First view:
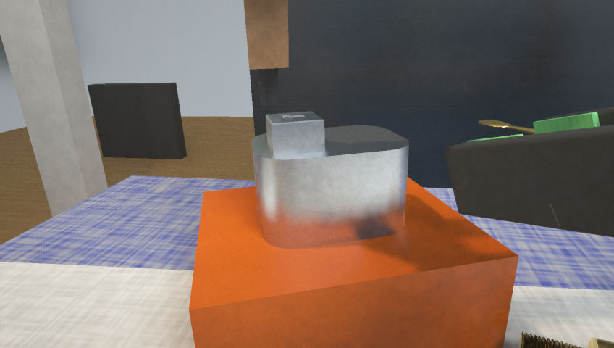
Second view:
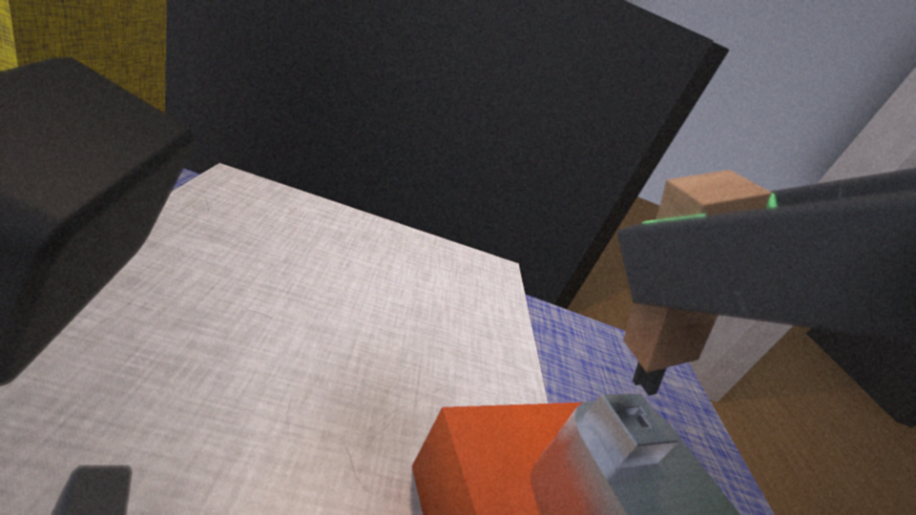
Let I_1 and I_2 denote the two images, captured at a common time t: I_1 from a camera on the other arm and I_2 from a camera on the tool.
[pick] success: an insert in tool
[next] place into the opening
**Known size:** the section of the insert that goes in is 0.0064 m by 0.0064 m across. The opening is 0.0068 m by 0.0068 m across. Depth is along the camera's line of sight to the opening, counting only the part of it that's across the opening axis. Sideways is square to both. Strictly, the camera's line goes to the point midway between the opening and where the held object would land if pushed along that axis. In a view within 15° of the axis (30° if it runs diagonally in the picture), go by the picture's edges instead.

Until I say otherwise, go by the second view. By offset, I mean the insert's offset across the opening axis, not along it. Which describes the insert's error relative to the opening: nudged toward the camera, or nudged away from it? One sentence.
It's nudged away from the camera.

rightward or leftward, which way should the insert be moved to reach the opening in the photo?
rightward

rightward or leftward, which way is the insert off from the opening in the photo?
leftward

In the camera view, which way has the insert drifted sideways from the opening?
To the left

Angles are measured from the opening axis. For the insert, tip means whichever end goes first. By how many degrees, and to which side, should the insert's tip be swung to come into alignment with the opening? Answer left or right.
11.7 degrees, left

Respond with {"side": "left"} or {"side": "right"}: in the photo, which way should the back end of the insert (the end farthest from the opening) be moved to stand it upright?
{"side": "right"}

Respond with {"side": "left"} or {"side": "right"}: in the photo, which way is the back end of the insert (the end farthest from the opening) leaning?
{"side": "left"}

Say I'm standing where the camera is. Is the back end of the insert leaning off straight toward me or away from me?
Toward

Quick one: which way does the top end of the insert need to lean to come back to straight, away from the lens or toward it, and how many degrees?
Away from the lens, 21.0°
